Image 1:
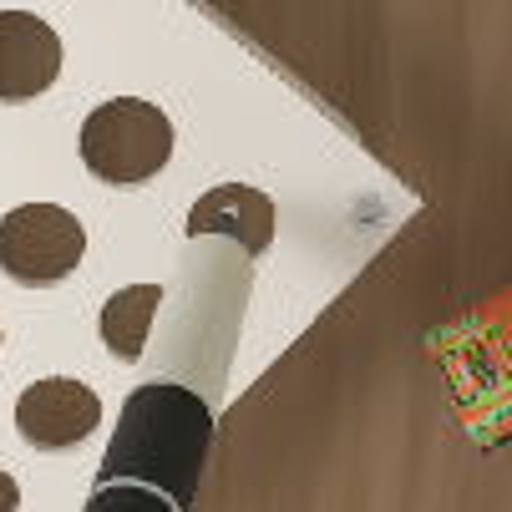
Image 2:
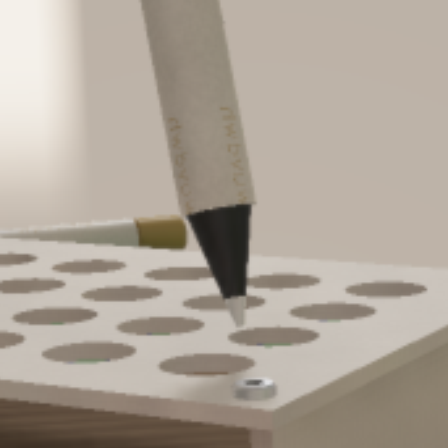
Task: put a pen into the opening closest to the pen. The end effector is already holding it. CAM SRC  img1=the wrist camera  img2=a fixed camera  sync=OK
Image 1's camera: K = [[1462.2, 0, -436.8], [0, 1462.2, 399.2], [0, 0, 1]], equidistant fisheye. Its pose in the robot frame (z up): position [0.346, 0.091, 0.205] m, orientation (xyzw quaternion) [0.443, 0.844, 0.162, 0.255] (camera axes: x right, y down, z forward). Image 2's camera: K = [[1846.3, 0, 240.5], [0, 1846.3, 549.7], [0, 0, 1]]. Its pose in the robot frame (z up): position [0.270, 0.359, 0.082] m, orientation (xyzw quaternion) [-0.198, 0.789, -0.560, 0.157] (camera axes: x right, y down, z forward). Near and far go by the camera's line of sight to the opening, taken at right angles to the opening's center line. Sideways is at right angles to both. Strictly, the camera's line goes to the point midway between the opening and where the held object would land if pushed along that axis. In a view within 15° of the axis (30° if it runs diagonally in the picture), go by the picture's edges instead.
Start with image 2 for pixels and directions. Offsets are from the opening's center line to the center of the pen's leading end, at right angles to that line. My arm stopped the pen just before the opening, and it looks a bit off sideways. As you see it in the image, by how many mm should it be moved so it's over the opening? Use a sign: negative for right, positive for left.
+4.5 mm

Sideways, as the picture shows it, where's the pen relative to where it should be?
Too far right

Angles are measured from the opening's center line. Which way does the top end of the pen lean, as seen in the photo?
Left

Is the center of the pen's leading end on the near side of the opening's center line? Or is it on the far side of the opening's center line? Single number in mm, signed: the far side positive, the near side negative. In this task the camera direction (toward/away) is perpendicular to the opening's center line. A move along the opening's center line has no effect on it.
+1.5

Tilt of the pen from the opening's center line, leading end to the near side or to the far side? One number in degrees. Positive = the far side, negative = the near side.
-14

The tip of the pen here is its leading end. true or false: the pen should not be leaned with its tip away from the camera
false

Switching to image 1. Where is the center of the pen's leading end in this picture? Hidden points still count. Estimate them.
(232, 208)

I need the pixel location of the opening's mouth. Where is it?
(233, 228)

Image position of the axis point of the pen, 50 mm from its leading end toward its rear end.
(156, 452)

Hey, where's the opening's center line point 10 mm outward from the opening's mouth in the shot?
(242, 260)

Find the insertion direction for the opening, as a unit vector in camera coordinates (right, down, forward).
[0.29, -0.50, 0.82]

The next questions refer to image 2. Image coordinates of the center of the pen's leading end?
(240, 326)

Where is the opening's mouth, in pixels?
(206, 364)

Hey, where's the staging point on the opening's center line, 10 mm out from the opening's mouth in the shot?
(204, 287)

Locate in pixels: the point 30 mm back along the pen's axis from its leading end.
(197, 94)

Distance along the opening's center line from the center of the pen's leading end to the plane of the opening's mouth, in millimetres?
4.5 mm

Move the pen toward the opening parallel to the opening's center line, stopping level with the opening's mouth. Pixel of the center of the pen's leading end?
(241, 360)

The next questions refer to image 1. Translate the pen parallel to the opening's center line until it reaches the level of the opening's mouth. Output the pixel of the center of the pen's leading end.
(228, 194)
